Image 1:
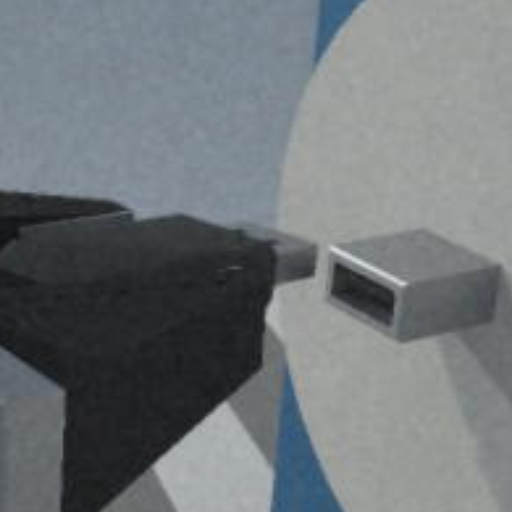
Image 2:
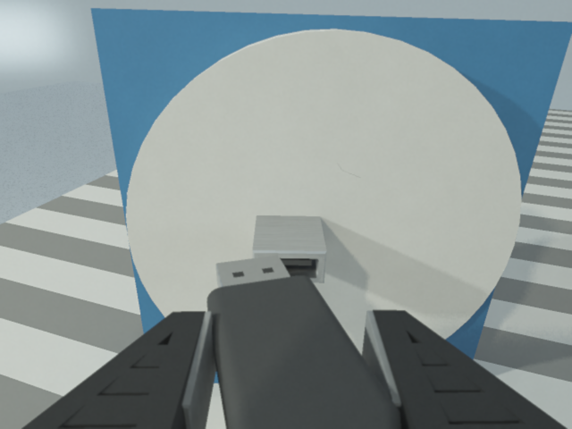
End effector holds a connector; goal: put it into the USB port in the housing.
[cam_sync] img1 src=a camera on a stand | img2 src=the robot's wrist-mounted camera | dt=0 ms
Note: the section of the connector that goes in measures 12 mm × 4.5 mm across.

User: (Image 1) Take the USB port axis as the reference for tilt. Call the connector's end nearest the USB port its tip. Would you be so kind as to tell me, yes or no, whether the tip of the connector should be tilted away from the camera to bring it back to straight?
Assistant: No
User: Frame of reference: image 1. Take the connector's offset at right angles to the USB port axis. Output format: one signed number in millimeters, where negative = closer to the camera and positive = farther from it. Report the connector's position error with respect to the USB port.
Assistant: 5.2
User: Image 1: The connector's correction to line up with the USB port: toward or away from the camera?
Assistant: Toward
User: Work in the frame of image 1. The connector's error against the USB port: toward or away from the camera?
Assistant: Away
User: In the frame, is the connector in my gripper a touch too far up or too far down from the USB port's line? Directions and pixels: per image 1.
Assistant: up
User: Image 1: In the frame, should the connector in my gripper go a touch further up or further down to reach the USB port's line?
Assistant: down
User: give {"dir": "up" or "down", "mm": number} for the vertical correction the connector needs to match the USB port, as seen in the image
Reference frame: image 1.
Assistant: {"dir": "down", "mm": 7.8}
